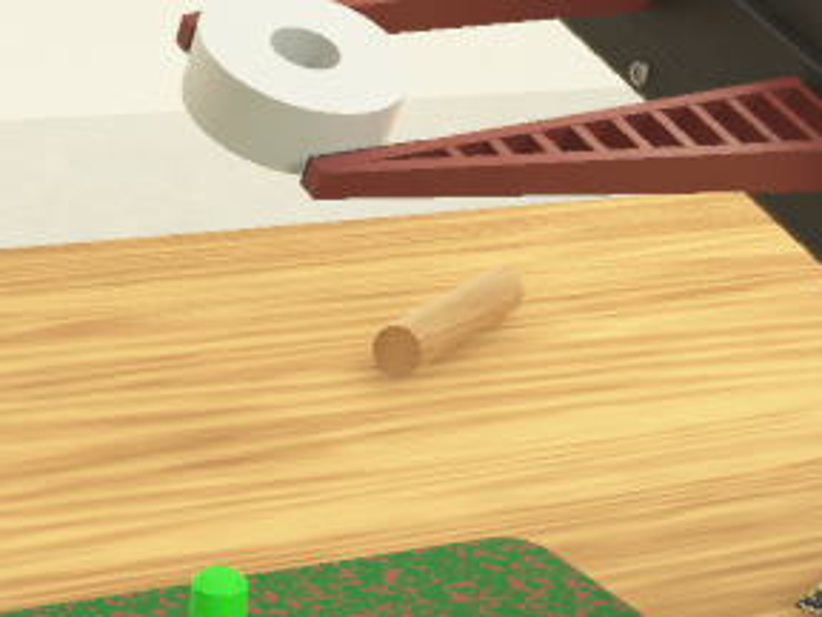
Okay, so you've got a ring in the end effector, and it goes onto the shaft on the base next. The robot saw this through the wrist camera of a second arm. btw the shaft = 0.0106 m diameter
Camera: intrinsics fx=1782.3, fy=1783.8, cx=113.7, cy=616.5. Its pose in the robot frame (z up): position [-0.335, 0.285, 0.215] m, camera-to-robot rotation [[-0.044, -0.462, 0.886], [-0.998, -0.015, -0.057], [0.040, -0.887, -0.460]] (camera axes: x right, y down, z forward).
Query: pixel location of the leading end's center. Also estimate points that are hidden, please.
[284, 112]
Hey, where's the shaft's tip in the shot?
[220, 573]
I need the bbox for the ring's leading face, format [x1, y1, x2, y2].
[180, 51, 386, 177]
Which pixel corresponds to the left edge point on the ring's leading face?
[180, 85]
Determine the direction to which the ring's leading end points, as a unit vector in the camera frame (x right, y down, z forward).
[-0.22, 0.65, 0.73]
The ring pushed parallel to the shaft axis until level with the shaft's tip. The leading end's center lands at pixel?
[246, 567]
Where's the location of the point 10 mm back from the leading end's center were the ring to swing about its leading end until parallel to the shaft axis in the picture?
[289, 49]
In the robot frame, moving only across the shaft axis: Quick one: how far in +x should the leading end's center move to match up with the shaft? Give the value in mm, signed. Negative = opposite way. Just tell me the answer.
-3.0
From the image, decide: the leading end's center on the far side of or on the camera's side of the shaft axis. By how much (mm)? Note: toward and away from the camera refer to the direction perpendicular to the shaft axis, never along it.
3.7 mm to the far side
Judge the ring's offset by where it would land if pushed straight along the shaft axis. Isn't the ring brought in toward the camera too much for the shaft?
No
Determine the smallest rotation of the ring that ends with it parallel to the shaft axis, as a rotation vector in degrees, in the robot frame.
[-10, 21, 0]
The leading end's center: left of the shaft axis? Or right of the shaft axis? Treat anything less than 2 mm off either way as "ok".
Right
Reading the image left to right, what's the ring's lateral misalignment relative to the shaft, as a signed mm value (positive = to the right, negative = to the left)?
+4.7 mm
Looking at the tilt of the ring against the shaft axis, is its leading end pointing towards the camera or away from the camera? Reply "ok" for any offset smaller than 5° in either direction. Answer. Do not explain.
Away
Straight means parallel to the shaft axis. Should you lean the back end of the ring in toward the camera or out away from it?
away
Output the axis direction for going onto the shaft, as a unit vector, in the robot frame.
[0.00, 0.00, -1.00]
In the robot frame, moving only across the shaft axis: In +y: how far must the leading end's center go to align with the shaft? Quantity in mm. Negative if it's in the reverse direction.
+5.1
